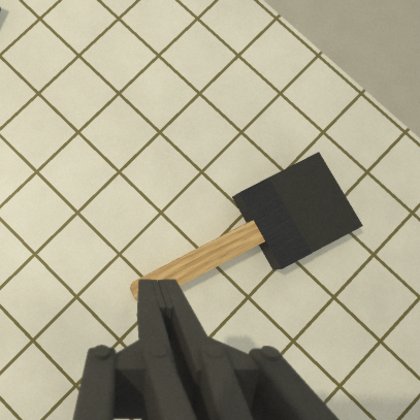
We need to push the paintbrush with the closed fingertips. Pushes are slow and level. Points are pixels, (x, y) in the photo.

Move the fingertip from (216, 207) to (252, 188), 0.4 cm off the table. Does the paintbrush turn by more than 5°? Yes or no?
Yes
